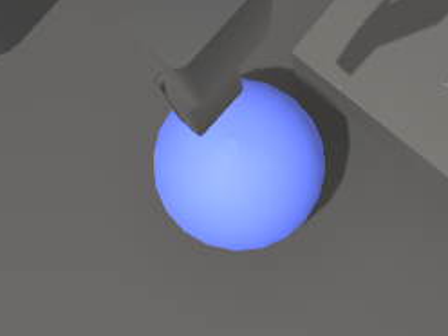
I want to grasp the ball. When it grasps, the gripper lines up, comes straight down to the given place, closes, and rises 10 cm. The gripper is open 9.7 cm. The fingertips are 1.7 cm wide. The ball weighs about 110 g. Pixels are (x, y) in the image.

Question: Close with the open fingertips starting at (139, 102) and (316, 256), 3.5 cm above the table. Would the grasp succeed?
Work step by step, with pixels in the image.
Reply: Way in: clear.
The fingers overlap it by 3.5 cm from their tips.
Width at the pads: 6.9 cm
Once gripped, the pads press on it head-on.
Weight: about 110 g
Center of mass: (239, 165), 0.8 cm horizontally from the middle of where it's gripped
The pads can hold that.
Answer: Yes.
